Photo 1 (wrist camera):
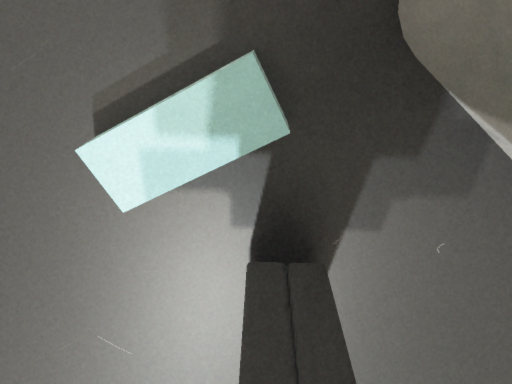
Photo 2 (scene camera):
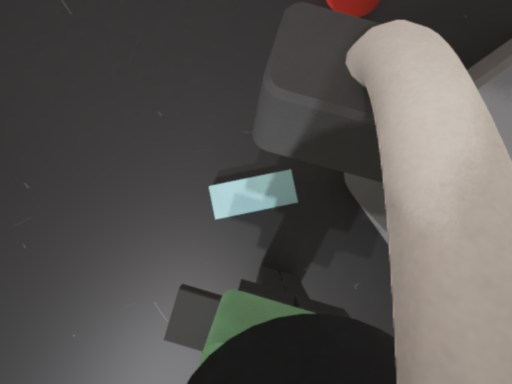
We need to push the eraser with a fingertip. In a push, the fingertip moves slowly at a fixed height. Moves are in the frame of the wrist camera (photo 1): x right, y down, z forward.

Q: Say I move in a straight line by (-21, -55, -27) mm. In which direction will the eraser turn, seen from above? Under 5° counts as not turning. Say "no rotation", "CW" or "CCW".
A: CCW
